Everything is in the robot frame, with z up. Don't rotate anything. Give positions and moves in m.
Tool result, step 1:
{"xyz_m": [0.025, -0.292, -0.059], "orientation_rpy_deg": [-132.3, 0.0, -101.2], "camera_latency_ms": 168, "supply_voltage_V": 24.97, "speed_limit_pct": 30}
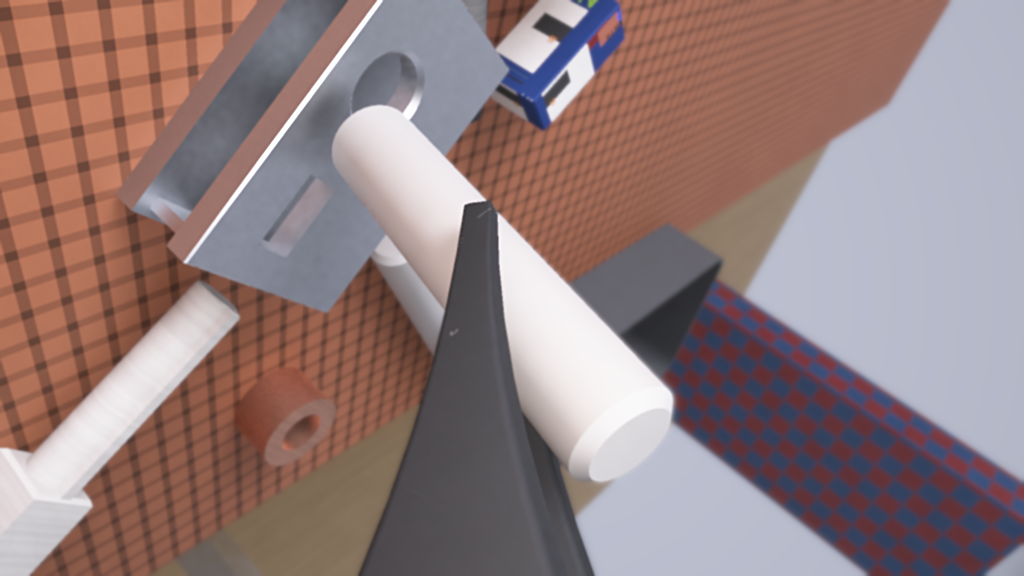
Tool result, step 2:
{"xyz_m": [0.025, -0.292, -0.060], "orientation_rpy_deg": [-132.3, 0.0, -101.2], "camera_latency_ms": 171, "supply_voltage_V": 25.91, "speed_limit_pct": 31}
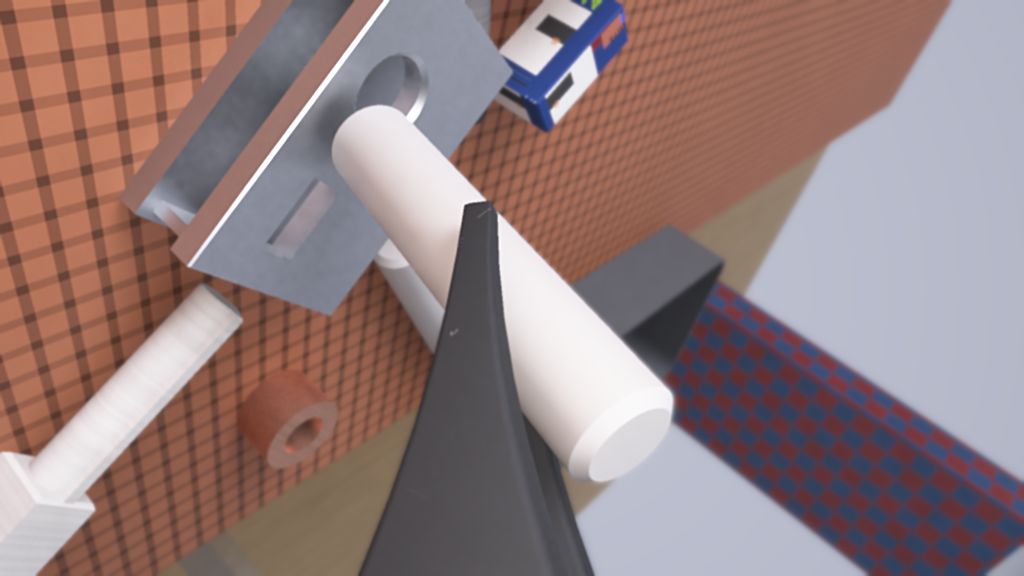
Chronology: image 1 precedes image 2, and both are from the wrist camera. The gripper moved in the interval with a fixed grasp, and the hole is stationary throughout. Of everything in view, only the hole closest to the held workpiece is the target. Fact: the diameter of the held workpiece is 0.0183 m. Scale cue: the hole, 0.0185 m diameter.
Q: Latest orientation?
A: [-132.3, 0.0, -101.2]

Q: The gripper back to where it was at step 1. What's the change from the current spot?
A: [0.000, 0.000, 0.001]

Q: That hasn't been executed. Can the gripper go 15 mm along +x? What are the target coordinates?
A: [0.040, -0.292, -0.060]
